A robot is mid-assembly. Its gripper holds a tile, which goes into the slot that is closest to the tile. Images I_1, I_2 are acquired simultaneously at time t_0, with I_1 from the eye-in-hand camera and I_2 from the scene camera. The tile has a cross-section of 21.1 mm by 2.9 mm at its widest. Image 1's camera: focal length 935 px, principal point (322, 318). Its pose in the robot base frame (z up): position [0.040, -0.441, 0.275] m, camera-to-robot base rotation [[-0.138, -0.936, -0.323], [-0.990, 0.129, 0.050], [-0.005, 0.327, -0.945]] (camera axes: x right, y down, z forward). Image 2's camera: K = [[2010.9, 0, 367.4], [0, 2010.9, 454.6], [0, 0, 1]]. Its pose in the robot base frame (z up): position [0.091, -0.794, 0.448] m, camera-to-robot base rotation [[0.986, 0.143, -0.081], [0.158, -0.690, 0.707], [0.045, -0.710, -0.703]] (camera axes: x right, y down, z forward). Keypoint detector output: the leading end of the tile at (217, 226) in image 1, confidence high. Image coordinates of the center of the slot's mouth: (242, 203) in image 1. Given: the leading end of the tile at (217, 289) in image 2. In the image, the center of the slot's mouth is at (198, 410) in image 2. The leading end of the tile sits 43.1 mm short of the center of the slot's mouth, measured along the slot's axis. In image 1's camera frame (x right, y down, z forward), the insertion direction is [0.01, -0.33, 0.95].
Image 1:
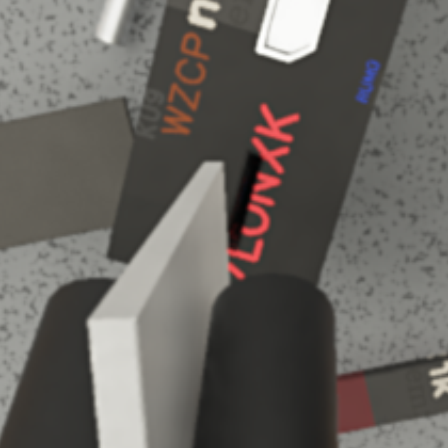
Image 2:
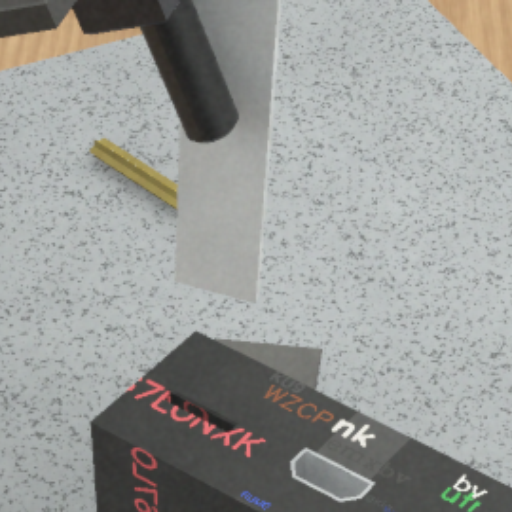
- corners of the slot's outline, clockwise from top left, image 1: (248, 152), (263, 156), (236, 252), (221, 248)
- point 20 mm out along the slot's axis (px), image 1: (233, 225)
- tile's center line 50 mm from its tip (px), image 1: (191, 299)
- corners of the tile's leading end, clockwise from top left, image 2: (178, 274), (259, 296), (255, 304), (174, 282)
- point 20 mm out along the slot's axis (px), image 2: (197, 354)
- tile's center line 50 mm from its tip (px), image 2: (225, 133)
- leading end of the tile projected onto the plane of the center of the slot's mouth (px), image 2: (218, 414)
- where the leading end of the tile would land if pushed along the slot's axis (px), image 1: (240, 178)

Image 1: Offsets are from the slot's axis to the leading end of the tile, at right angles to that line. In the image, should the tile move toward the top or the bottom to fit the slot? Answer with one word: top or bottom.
bottom

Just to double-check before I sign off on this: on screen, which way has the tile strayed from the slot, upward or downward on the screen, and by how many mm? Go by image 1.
Upward, 5.3 mm

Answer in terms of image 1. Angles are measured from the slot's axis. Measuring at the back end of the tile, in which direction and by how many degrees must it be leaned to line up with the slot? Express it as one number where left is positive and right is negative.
+3°

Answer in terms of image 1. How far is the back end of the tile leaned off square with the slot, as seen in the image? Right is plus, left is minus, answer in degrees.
3°

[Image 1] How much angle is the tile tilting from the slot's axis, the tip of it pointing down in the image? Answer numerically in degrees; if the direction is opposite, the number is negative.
4

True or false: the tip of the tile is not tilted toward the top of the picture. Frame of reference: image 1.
True

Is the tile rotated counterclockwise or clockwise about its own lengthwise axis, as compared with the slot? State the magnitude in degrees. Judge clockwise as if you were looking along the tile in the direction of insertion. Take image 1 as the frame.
counterclockwise, 18 degrees

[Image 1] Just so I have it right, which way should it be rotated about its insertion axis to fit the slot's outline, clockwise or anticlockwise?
Clockwise

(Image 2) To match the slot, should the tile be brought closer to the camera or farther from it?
Farther

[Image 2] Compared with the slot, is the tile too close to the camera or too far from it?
Too close

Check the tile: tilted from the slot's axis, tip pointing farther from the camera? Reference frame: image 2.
yes

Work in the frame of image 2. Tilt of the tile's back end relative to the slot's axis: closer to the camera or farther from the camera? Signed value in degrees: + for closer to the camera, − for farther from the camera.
4
